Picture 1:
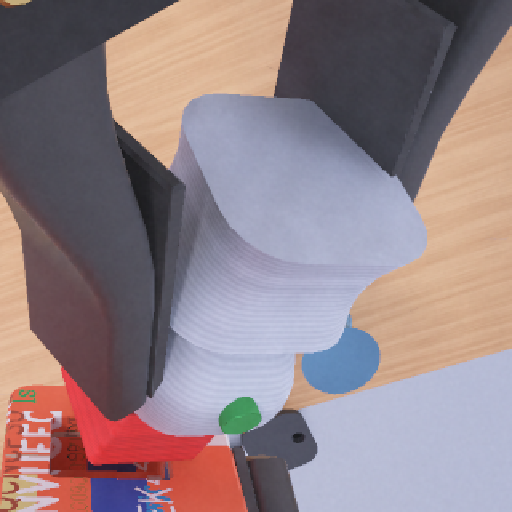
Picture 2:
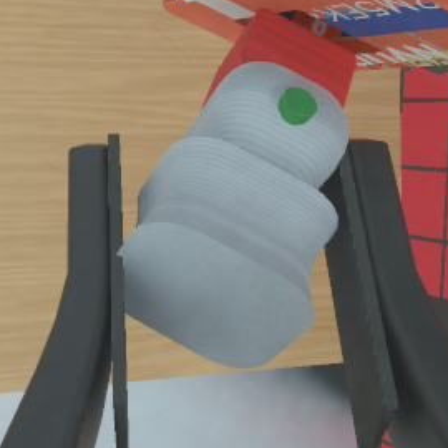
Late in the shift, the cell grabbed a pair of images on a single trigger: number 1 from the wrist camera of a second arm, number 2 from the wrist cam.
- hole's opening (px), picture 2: [305, 35]
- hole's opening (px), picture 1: [108, 446]
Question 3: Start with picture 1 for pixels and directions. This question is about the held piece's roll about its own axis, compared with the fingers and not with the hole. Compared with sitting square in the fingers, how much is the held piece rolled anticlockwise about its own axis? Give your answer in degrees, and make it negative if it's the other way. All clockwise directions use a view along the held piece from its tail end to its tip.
-22
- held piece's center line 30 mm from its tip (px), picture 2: [225, 231]
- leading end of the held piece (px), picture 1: [124, 414]
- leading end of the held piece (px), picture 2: [285, 61]
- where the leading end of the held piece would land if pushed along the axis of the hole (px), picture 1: [123, 446]
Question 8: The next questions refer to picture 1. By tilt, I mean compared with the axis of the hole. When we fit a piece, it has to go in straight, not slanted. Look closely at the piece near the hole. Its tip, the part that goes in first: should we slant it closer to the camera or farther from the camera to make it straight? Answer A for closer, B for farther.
A
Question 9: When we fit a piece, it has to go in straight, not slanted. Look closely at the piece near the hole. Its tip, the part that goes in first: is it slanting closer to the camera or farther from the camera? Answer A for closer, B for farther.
B
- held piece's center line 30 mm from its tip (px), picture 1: [248, 249]
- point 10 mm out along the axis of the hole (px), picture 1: [111, 374]
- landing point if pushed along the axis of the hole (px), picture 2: [294, 30]
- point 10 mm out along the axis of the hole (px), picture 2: [285, 105]
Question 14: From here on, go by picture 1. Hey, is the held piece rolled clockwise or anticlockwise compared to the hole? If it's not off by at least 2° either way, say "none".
anticlockwise
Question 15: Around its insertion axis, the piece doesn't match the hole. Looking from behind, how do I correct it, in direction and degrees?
Clockwise by 21°
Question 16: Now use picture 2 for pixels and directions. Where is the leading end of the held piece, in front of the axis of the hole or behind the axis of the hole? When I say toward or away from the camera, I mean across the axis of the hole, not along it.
in front
